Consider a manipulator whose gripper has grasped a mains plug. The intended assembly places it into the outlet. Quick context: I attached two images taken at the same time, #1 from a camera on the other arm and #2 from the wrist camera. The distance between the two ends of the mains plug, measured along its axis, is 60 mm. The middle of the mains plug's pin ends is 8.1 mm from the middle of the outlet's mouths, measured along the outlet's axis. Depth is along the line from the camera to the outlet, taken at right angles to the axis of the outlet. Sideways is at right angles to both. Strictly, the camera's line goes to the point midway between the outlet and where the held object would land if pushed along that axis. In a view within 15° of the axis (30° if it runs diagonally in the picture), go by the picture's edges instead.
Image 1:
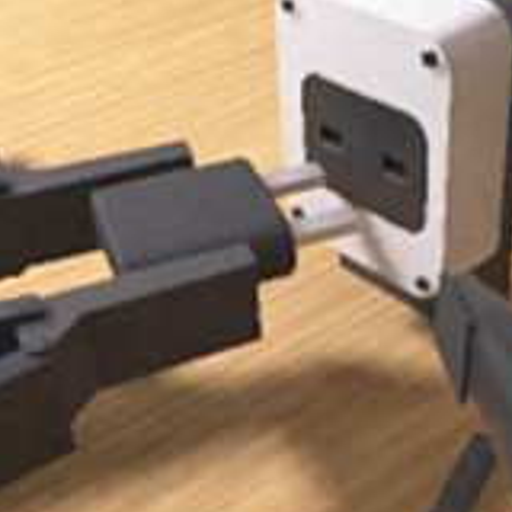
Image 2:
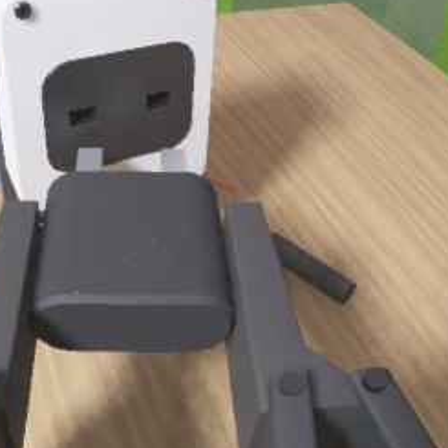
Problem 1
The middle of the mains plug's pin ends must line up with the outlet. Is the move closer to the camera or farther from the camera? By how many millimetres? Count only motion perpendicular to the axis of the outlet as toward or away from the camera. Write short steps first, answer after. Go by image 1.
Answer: Image 1: tip at [338, 195], outlet at [361, 153]
Image 2: tip at [131, 153], outlet at [122, 109]
Let g be the gap along the axis, d the offset away from image 1's camera, and s the offset downward in image 1
s ≈ 6.5 mm
In image 1 it looks 10.3 mm out along the axis: 0.79 g + 0.61 d - 0.01 s = 10.3
In image 2 it looks -5.2 mm across the axis (right is positive): -0.98 d + 0.19 s = -5.2
Solving: g = 8.1 mm, d = 6.6 mm
Answer: Closer, 6.6 mm

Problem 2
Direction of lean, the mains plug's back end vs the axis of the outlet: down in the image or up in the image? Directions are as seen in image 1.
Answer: Up

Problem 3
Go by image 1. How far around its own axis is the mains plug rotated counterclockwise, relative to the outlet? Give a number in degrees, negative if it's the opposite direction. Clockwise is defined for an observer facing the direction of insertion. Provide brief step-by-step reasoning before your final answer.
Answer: Across its tip, its midline runs from [337, 188] to [338, 201]
Matched to the outlet, that would run from [337, 188] to [338, 202]
So it's rolled about 1° clockwise
Answer: -1

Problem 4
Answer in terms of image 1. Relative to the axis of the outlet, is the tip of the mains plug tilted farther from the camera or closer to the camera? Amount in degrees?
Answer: Closer, 17 degrees
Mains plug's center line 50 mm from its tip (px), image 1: [147, 243]
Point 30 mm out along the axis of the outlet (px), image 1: [273, 201]
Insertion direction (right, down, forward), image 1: [0.77, -0.42, 0.49]
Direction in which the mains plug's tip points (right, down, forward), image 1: [0.95, -0.24, 0.20]
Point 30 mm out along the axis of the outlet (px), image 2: [169, 170]
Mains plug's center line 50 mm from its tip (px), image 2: [131, 292]
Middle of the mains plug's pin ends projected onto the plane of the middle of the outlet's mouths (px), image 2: [120, 138]
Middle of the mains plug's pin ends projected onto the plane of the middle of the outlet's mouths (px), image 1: [360, 182]

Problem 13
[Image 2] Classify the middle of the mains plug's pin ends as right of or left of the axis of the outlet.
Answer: Left

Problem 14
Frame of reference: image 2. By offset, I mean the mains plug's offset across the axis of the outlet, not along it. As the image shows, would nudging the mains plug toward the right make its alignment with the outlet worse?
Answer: No

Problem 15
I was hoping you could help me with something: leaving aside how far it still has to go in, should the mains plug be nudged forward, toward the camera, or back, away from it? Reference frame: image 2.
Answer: forward
